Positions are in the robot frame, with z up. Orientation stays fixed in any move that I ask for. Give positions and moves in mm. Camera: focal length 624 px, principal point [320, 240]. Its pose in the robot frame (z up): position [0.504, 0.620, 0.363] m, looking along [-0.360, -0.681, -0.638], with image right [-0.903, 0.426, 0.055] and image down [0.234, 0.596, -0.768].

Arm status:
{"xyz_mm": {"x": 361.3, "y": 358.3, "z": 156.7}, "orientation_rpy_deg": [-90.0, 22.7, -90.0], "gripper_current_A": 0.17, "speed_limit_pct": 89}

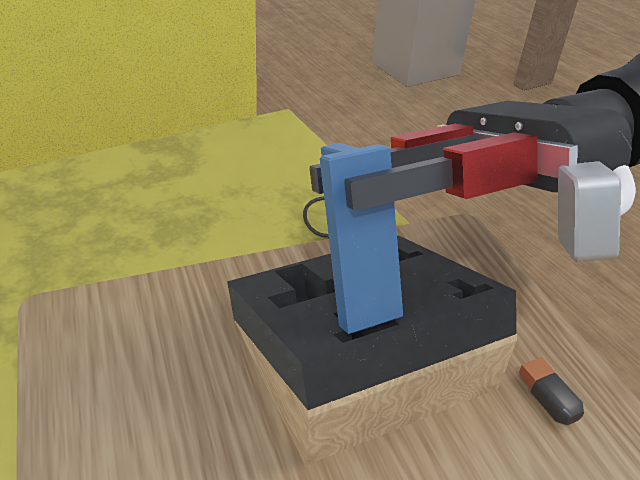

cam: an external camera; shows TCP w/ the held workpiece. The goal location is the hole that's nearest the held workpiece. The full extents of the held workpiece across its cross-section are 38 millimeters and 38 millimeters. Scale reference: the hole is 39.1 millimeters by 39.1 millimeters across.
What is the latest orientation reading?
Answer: [-90.0, 22.7, -90.0]
